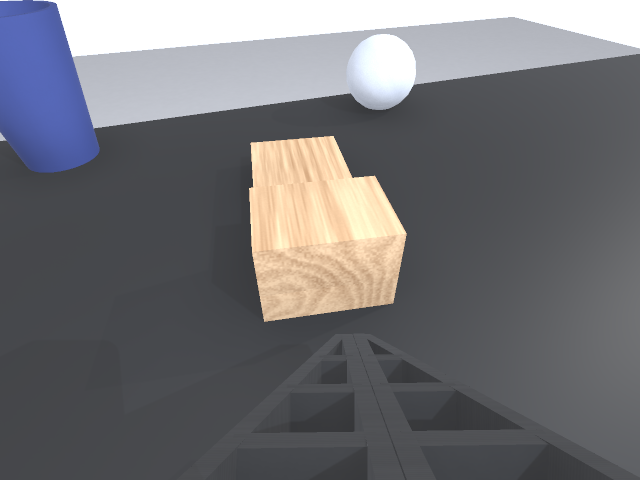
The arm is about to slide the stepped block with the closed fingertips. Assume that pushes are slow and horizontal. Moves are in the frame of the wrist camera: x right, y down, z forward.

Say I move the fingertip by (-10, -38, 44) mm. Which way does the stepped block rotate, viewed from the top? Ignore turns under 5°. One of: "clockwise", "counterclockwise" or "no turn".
no turn

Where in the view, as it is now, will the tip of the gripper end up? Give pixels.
(321, 235)

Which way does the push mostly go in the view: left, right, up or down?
up

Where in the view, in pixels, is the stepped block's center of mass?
(310, 213)
